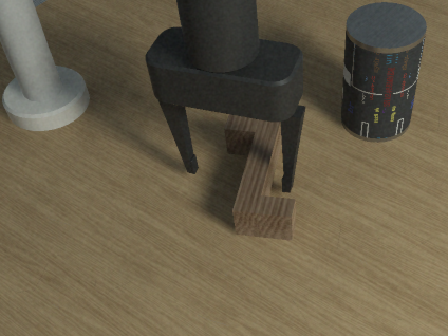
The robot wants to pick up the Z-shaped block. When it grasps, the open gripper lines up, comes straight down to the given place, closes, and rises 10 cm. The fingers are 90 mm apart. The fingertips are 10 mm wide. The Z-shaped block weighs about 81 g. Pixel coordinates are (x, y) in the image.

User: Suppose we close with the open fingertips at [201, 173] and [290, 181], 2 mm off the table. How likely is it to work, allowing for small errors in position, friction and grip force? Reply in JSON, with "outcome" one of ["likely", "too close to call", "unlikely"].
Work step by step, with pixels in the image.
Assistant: Way in: clear.
The fingers overlap it by 31 mm from their tips.
Width at the pads: 21 mm
Once gripped, the pads press on it head-on.
Weight: about 81 g
Center of mass: [259, 174], 9 mm horizontally from the middle of where it's gripped
The pads can hold that.
Answer: {"outcome": "likely"}
